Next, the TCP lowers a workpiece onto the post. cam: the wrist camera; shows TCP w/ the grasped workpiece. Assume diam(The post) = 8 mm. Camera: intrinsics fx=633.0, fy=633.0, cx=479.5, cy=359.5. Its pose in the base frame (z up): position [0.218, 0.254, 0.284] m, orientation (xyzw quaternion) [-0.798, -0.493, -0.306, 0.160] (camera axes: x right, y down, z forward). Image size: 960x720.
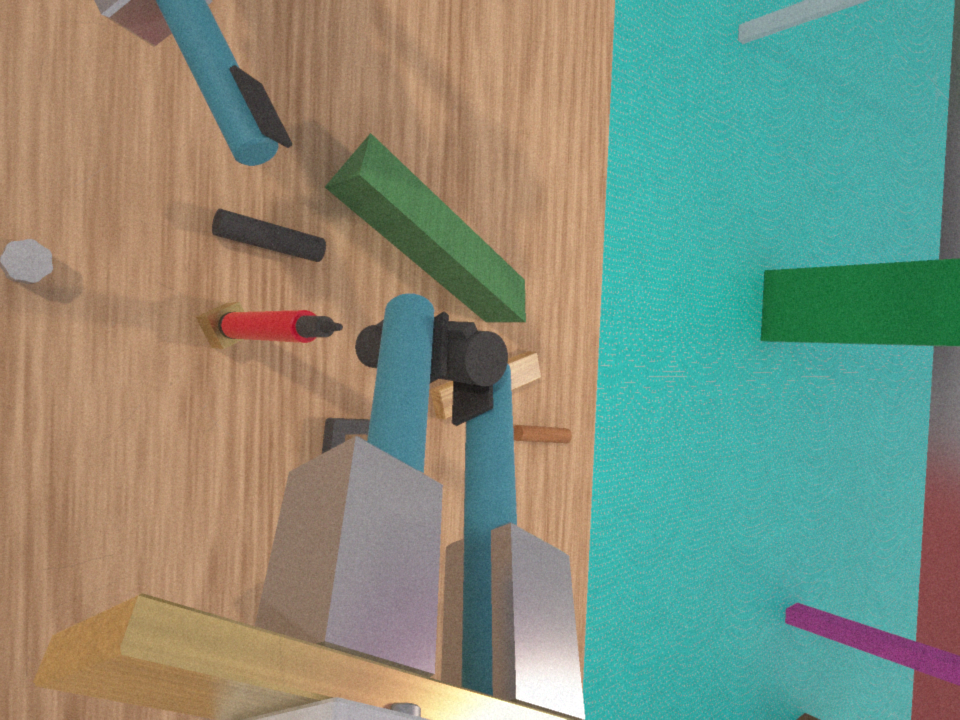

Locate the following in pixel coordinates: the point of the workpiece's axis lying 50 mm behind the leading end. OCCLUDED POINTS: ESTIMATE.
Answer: (484, 358)
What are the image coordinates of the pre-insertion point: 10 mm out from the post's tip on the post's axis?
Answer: (354, 327)
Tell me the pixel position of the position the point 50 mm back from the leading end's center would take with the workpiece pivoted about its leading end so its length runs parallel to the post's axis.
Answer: (488, 353)
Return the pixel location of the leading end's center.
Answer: (374, 346)
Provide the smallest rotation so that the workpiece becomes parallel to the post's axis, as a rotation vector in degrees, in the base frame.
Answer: [-2, -1, 0]
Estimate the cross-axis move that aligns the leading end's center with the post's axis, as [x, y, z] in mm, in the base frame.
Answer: [-2.8, 6.5, 0.0]
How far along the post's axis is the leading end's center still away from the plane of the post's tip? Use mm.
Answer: 29.4 mm
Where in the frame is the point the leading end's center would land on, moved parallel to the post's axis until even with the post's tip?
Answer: (326, 343)
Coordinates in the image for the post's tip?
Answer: (339, 327)
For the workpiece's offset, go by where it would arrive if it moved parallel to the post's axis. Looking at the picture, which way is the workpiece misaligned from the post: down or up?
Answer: Down
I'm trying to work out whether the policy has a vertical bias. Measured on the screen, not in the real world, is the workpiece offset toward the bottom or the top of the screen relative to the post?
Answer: Bottom
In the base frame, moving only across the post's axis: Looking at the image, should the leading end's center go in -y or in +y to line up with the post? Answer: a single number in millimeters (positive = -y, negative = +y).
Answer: -6.5
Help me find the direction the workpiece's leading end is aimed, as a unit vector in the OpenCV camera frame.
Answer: [-0.63, -0.07, 0.78]
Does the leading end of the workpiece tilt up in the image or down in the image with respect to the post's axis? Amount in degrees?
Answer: Up, 1°
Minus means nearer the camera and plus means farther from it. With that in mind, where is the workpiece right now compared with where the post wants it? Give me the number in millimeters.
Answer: -4.4 mm
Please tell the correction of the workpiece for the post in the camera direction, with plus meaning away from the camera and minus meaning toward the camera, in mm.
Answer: +4.4 mm
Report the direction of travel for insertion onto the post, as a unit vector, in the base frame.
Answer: [0.00, 0.00, -1.00]
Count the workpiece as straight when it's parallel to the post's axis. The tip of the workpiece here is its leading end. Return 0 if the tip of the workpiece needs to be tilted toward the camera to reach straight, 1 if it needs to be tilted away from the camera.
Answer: 0
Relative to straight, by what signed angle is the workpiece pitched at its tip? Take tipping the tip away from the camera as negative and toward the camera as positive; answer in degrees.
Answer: -2°
